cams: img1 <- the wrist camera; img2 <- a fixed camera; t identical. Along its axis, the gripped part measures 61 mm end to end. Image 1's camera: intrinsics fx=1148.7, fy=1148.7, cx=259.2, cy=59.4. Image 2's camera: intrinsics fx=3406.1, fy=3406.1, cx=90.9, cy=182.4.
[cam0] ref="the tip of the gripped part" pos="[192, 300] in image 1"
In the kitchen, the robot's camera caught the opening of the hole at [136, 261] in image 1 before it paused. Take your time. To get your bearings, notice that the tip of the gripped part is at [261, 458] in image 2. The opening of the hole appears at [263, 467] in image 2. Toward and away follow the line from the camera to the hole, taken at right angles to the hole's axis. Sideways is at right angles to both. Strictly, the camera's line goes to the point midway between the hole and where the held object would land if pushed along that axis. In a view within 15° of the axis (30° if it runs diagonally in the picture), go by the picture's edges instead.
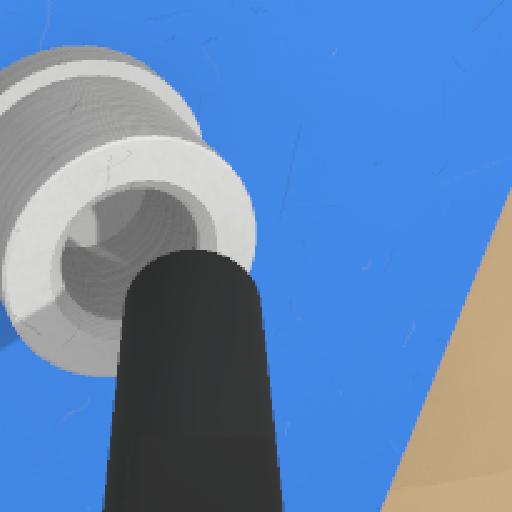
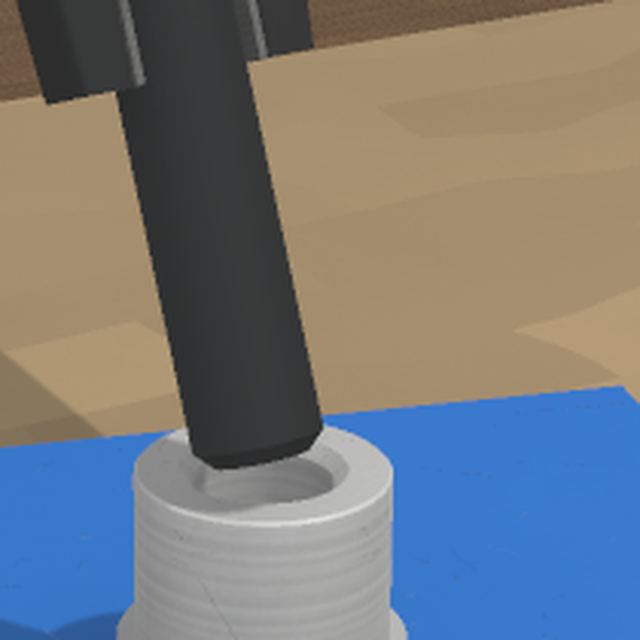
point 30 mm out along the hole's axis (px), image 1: [245, 416]
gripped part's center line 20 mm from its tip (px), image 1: [193, 412]
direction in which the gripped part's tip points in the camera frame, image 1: [-0.06, -0.33, 0.94]
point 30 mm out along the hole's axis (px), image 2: [265, 218]
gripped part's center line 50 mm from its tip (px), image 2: [168, 16]
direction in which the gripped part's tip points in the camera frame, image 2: [0.21, 0.98, 0.03]
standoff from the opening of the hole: 4.0 mm
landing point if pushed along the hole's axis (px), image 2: [261, 491]
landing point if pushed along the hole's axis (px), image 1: [179, 283]
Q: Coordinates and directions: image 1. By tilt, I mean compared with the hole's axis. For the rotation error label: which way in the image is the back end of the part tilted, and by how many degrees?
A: Left, 18°
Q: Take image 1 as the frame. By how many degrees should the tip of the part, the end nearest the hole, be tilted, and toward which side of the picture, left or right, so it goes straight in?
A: 18° to the left
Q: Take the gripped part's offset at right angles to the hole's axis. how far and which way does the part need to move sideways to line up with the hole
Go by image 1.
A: 2.4 mm left
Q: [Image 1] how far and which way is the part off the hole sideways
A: 2.4 mm right
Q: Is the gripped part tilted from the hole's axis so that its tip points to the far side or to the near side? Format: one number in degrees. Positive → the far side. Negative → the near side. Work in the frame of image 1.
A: 11
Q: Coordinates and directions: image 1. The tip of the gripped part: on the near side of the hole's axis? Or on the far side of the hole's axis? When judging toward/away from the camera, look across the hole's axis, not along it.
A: far side
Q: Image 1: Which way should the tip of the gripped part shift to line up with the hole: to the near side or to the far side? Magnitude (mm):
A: near side, 5.9 mm
